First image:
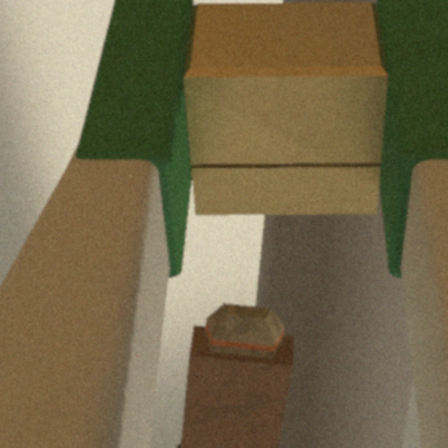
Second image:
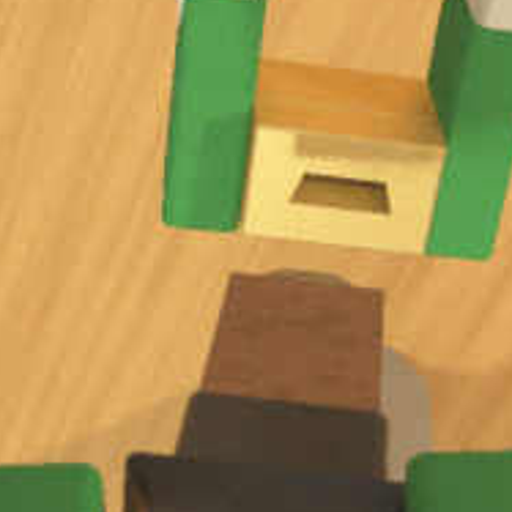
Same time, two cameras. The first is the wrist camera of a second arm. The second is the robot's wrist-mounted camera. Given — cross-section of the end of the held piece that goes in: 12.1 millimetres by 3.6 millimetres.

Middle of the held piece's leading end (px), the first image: (247, 310)
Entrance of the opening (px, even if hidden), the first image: (285, 176)
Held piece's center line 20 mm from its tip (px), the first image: (235, 397)
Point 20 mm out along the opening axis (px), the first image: (285, 272)
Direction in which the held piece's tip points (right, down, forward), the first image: [0.12, -0.86, -0.50]
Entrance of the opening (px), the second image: (342, 193)
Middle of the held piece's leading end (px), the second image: (308, 280)
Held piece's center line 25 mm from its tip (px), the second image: (294, 375)
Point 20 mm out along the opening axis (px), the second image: (354, 267)
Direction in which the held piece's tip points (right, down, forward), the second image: [0.06, -0.51, 0.86]
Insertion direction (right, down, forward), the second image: [-0.04, -0.60, 0.80]
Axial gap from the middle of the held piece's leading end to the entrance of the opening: 27 mm
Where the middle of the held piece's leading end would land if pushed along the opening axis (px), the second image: (297, 177)
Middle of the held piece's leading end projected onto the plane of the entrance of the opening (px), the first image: (242, 183)

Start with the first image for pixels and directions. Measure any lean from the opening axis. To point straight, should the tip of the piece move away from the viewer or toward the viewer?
toward

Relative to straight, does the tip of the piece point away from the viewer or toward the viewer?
away

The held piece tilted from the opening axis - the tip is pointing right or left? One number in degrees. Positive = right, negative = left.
7

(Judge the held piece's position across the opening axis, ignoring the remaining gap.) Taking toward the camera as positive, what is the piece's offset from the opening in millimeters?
1 mm
